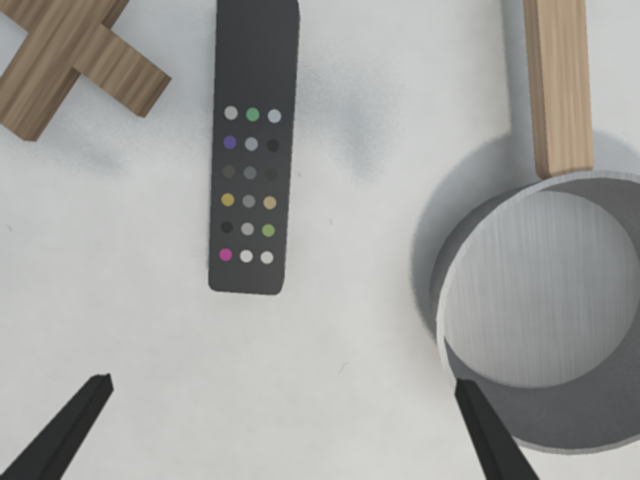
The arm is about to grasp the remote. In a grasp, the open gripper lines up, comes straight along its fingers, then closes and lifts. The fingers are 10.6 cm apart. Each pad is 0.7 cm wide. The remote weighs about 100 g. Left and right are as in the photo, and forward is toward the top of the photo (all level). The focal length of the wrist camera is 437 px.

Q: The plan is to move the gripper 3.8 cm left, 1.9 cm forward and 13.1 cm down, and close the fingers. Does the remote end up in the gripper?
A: Yes

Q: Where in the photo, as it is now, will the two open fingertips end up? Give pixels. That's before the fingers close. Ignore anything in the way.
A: [149, 246] and [327, 248]

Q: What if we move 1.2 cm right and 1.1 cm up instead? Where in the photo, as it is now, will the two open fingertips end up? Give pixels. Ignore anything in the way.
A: [137, 399] and [509, 405]

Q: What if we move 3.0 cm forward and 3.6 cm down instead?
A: [151, 262] and [430, 266]

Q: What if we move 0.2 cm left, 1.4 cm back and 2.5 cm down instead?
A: [141, 382] and [427, 386]

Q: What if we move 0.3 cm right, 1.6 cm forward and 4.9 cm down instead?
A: [171, 288] and [427, 292]

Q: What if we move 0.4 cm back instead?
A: [113, 392] and [454, 397]

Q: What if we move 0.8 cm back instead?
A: [116, 406] and [455, 411]

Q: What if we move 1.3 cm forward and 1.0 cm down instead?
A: [123, 328] and [448, 333]
